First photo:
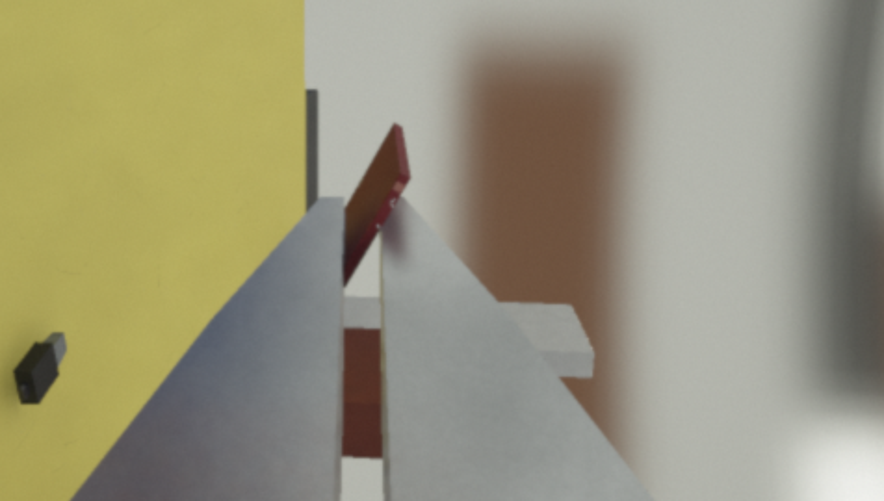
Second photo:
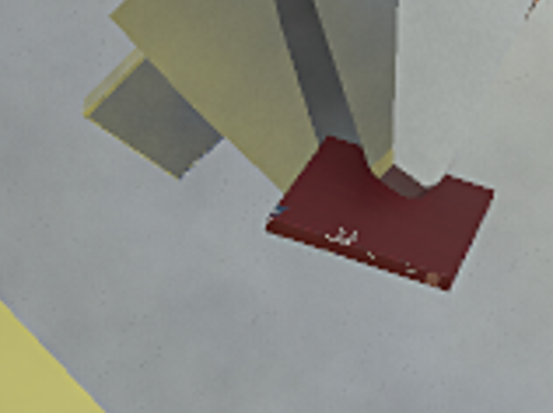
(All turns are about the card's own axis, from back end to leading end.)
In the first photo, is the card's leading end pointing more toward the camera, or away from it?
Away

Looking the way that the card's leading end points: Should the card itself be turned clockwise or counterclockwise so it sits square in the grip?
Counterclockwise

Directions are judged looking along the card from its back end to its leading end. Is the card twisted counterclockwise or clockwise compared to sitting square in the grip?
Clockwise
